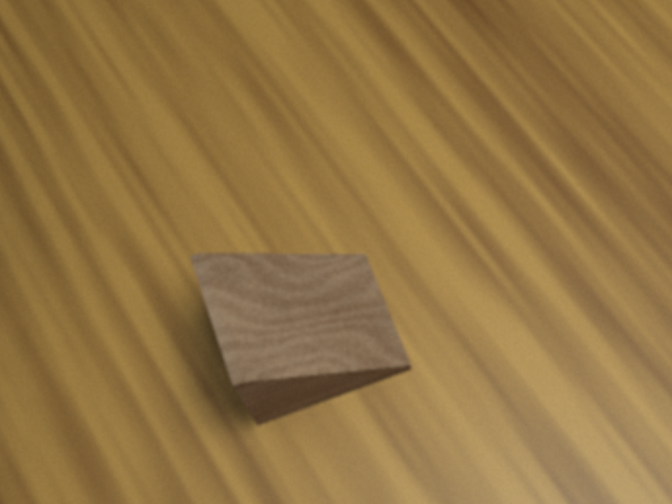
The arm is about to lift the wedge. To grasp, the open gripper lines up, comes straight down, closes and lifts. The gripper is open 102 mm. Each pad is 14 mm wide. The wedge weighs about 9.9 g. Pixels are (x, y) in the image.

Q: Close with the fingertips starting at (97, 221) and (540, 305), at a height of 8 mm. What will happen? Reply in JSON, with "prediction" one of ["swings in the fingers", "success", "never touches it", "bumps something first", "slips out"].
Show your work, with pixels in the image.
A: Way in: clear.
The fingers overlap it by 12 mm from their tips.
They meet a corner or a slope.
That's too steep for friction to hold.
Answer: {"prediction": "slips out"}
